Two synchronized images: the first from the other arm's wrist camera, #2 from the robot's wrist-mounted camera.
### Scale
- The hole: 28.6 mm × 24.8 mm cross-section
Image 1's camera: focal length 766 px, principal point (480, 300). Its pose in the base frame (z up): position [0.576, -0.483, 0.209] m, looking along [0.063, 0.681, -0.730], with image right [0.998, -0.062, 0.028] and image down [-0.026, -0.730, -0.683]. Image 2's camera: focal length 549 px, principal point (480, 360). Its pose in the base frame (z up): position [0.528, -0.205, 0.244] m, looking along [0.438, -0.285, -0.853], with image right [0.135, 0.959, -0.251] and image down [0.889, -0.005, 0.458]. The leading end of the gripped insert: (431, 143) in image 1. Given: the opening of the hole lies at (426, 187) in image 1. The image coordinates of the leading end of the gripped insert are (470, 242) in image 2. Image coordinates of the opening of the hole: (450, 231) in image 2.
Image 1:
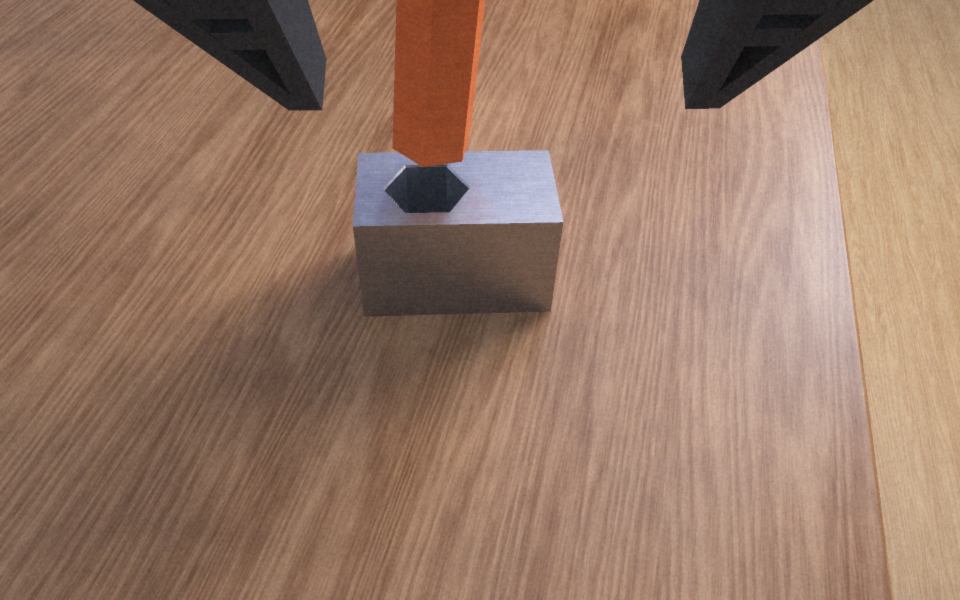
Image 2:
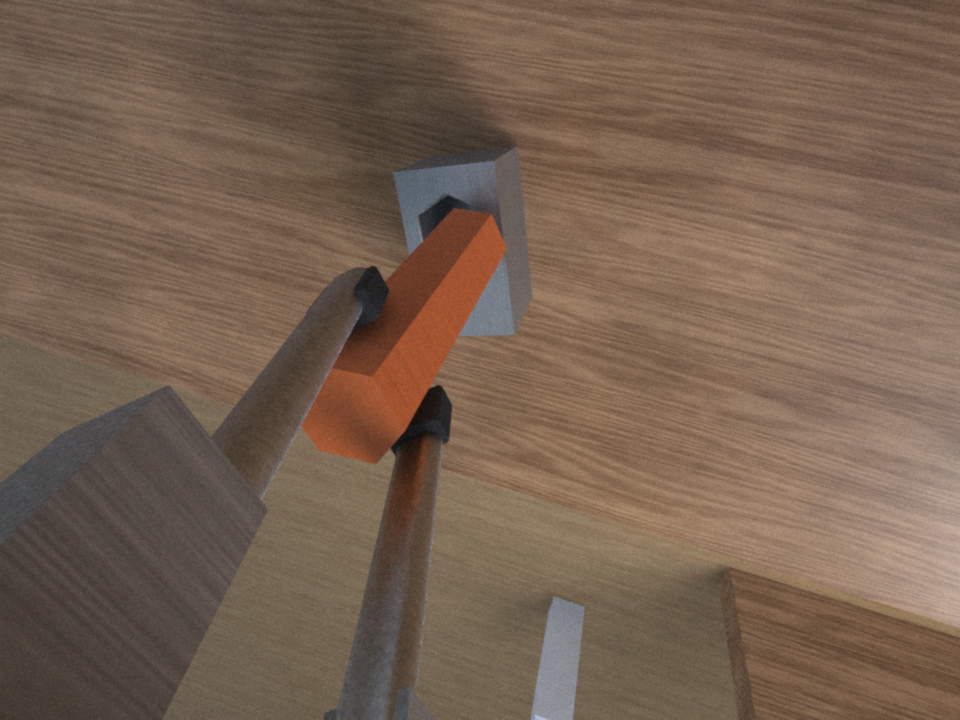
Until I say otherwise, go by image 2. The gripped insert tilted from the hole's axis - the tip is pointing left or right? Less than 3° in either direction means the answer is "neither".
neither

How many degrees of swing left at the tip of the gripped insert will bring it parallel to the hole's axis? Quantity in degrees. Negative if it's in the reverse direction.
-0.5

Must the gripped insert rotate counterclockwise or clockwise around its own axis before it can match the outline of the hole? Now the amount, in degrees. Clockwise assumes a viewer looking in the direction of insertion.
Clockwise, 16.5°

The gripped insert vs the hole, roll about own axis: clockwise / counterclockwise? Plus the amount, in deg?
Counterclockwise, 16.5°

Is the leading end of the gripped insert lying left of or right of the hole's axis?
Right

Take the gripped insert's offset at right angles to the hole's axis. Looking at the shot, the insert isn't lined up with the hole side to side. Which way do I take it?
Left

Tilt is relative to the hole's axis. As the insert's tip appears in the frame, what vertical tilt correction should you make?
Tip tilted down

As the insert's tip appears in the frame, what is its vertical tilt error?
Tip tilted up

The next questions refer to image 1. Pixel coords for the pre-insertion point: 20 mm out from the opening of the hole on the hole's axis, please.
(425, 138)

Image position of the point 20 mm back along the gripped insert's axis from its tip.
(435, 91)

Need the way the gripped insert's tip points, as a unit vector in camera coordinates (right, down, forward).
[-0.11, 0.68, 0.72]

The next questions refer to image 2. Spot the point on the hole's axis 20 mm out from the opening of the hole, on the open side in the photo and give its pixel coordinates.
(434, 246)

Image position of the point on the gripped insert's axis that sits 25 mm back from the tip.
(451, 269)

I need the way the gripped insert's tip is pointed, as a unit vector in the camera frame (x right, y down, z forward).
[0.24, -0.52, 0.82]

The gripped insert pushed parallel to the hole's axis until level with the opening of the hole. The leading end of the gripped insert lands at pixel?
(477, 235)

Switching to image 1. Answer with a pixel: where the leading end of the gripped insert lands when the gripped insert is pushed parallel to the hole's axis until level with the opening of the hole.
(432, 168)

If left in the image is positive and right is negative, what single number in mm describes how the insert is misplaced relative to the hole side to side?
-2.0 mm

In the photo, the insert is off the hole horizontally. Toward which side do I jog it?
The left side

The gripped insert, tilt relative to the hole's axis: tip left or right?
Left

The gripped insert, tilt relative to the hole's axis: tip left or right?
Left
